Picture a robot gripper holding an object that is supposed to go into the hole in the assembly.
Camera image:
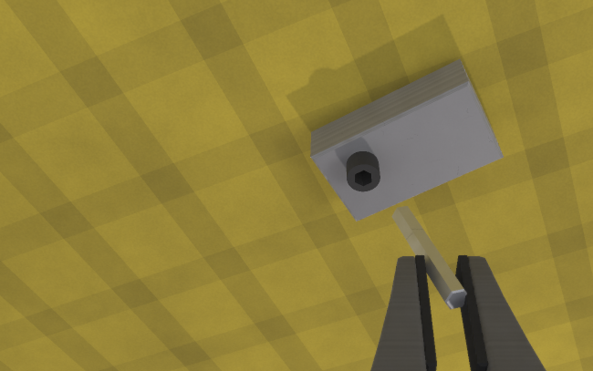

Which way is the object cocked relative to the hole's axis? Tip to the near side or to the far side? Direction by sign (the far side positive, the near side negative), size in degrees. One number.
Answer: 6
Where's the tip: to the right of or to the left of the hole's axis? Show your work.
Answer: Tip at (401, 214), hole at (363, 178)
Gap along the axis ≈ 41.1 mm
Pushed straight in, it lands at (389, 129)
Its miss has a component of 30.7 px right
Scale that way ≈ 3.16 px/mm
Offset = 30.7 / 3.16 = 9.7 mm
Answer: Right
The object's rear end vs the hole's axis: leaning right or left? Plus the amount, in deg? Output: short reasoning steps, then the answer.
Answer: Tip at (401, 214)
30 mm back along its center line: (446, 283)
If it were straight, that would be at (414, 300)
The difference has a component of 33.8 px right
At about 4.63 px/mm, that's 33.8 / 4.63 = 7.3 mm
Its rear end leans asin(7.3 / 30) = 14° that way, so its tip points left
Answer: Right, 14°
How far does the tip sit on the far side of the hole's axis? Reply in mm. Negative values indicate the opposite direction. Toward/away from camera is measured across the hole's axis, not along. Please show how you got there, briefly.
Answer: Tip at (401, 214), hole at (363, 178)
Gap along the axis ≈ 41.1 mm
Pushed straight in, it lands at (389, 129)
Its miss has a component of 45.1 px to the near side
Scale that way ≈ 2.64 px/mm
Offset = 45.1 / 2.64 = 17.1 mm
Answer: -17.1
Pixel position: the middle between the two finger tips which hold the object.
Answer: (439, 265)
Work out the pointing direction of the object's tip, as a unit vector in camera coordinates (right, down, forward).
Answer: [-0.27, -0.50, 0.82]
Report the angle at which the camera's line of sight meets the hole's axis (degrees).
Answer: 36°
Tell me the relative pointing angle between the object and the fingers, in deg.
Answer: 18°
